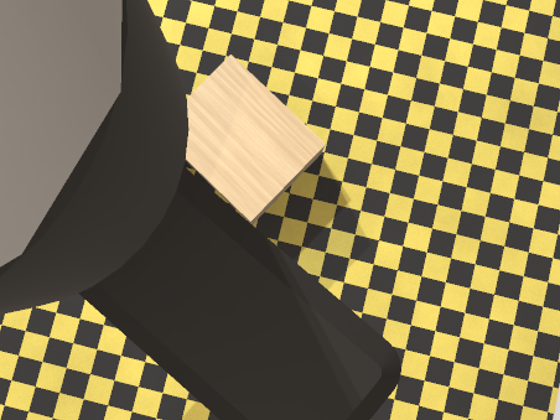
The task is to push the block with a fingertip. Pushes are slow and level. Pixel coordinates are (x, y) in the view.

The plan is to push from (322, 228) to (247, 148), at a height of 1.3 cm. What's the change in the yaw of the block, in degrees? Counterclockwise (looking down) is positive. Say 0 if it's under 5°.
0
